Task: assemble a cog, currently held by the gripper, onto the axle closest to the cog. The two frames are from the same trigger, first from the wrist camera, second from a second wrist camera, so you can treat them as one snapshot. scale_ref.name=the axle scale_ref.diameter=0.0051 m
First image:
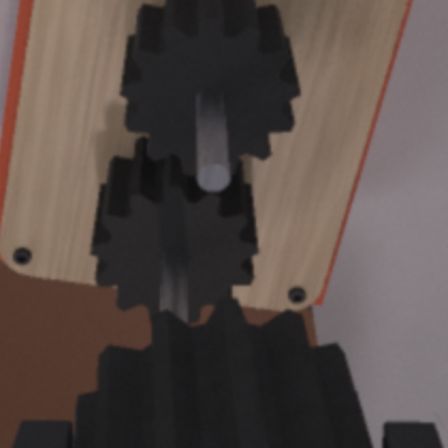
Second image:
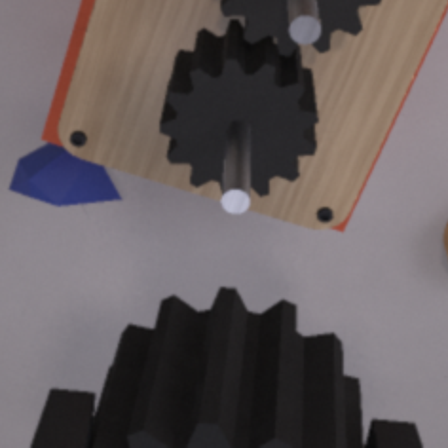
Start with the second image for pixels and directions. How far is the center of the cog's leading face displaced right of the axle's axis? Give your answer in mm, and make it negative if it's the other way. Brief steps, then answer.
Leading end at x=233, y=389, axle at x=235, y=201
Gap along the axis ≈ 43.9 mm
Pushed straight on, it lands at x=240, y=192
Its miss has a component of 4.5 px right
Scale that way ≈ 5.65 px/mm
Offset = 4.5 / 5.65 = 0.8 mm
=> 0.8

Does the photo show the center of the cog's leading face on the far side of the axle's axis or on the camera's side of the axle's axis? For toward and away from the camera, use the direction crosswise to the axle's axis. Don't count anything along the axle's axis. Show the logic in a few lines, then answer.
The second image: leading end at x=233, y=389, axle at x=235, y=201
The first image: leading end at x=217, y=412, axle at x=213, y=177
Let g be the gap along the axis, d the offset away from the second image's camera, and s the offset to the right in the second image
s ≈ 0.8 mm
In the second image it looks 23.6 mm out along the axis: 0.57 g + 0.82 d = 23.6
In the first image it looks 26.4 mm out along the axis: 0.56 g - 0.83 d + 0.05 s = 26.4
Solving: g = 44.2 mm, d = -1.9 mm
=> camera's side

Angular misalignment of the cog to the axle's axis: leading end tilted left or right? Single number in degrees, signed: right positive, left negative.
4
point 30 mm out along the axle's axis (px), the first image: x=219, y=312
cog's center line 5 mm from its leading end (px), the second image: x=229, y=421
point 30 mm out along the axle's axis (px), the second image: x=230, y=323
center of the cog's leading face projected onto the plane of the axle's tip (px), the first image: x=209, y=188
